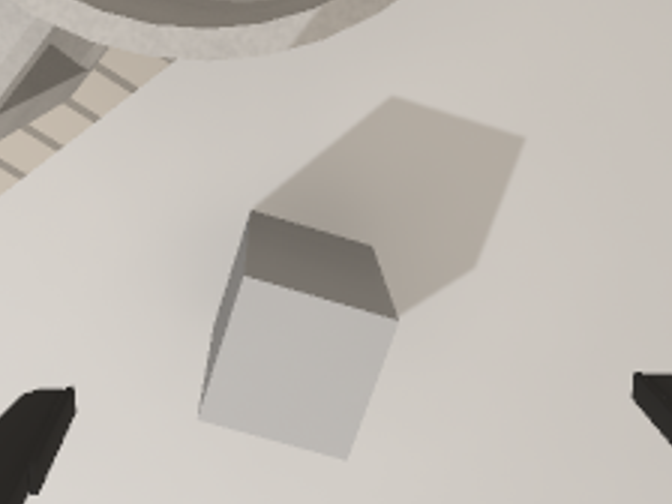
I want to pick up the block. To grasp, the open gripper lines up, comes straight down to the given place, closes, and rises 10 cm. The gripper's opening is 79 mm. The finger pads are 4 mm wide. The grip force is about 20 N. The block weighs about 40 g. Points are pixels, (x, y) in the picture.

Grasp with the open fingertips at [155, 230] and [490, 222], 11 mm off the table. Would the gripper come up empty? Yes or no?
Yes
